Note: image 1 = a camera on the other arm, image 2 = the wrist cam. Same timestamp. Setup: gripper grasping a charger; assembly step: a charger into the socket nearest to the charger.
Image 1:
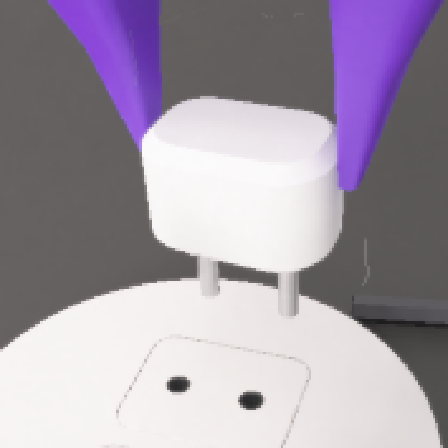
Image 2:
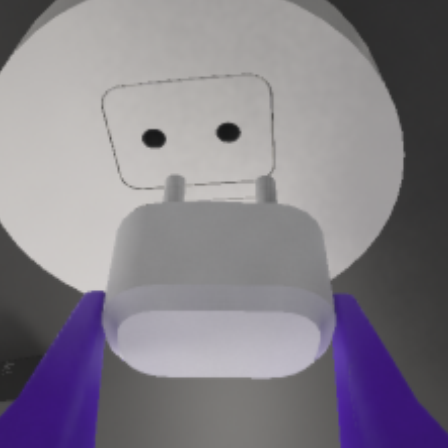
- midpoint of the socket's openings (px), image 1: (214, 392)
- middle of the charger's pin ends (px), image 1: (248, 302)
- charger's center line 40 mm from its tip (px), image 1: (241, 142)
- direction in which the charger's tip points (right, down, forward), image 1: [0.10, 0.70, 0.70]
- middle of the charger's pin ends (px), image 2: (220, 180)
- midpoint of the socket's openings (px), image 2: (191, 135)
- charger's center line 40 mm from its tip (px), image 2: (218, 332)
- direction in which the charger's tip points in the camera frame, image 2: [0.00, -0.81, 0.59]
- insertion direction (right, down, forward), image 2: [0.00, -0.81, 0.59]
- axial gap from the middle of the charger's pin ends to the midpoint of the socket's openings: 26.3 mm
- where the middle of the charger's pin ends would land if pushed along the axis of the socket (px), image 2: (221, 116)
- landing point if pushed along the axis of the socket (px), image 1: (252, 384)
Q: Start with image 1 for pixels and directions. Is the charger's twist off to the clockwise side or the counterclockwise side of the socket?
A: clockwise
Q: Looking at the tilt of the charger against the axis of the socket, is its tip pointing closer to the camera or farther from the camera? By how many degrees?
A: 0°
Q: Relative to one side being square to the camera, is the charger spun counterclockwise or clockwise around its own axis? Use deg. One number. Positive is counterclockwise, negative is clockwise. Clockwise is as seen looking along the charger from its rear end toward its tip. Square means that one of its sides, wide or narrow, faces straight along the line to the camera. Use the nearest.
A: -25
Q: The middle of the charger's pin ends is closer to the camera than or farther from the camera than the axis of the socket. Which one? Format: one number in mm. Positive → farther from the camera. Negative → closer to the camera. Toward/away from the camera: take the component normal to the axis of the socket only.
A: 1.9
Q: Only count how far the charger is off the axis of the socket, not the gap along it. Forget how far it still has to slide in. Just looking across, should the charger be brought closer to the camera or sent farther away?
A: closer
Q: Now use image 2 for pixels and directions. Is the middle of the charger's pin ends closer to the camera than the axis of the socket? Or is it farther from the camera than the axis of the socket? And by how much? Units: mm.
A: closer, 6.4 mm
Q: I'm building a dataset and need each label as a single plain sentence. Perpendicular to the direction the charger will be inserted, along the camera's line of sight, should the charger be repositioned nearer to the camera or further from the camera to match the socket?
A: It should be repositioned further from the camera.
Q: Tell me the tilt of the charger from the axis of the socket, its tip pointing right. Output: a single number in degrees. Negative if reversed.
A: 0
